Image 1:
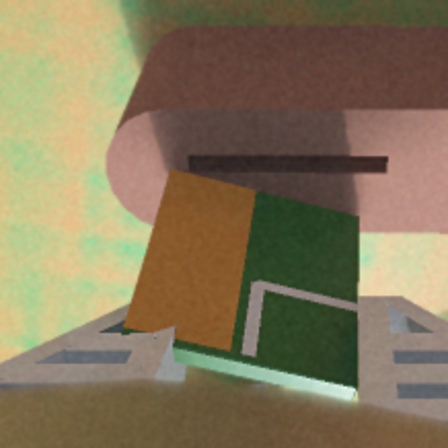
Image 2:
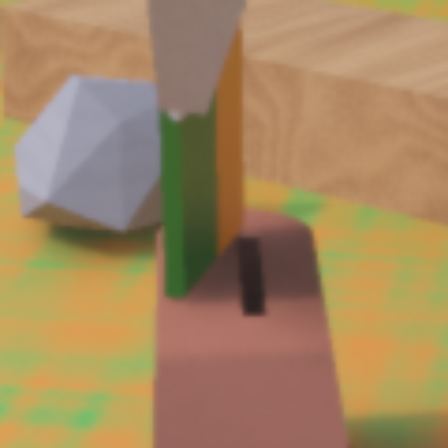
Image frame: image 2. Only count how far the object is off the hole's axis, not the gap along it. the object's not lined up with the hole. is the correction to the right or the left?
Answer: to the right

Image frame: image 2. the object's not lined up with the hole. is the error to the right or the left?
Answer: to the left

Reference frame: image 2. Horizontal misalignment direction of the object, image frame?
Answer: left

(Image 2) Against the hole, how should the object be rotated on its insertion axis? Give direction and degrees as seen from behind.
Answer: Anticlockwise 16°

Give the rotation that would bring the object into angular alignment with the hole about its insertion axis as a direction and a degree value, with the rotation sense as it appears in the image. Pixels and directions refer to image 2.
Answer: anticlockwise 16 deg

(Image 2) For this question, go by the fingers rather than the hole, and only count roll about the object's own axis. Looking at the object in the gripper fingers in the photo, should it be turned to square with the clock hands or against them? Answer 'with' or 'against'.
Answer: against

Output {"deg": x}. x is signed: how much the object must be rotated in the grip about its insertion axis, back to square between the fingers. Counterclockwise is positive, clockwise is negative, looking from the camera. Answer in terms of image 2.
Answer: {"deg": 16}

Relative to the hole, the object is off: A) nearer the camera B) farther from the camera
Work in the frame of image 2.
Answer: B

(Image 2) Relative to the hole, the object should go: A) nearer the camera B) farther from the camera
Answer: A

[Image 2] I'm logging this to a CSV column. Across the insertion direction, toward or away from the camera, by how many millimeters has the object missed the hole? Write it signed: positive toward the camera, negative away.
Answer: -3
